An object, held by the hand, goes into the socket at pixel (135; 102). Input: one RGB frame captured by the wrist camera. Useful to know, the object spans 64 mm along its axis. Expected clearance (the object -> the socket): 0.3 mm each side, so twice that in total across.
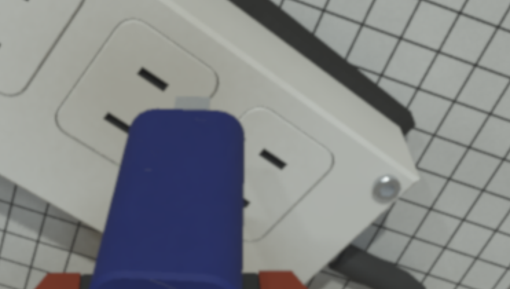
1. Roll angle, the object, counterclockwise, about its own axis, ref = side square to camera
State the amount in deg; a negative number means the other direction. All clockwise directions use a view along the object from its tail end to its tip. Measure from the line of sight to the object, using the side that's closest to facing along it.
6
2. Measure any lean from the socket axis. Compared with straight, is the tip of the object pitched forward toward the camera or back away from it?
The tip is pitched back away from the camera.
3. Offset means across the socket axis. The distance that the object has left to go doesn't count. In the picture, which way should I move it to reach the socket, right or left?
left
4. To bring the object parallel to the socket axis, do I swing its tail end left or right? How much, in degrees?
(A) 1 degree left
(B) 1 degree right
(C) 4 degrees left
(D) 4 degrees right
D
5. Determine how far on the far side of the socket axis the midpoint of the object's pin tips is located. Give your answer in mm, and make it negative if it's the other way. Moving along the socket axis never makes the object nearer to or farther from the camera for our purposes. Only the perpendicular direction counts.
-4.9
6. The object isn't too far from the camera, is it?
No, it isn't.
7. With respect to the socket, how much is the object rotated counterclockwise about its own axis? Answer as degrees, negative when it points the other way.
36
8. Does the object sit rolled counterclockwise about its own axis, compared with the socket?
Yes
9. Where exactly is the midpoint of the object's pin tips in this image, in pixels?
(192, 130)
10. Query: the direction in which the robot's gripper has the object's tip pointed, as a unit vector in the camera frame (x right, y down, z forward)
[0.08, -0.62, 0.78]
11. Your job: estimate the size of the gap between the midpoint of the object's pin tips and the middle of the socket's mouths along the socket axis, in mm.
19.8
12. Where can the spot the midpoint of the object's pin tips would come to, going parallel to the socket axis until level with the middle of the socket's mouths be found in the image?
(191, 82)
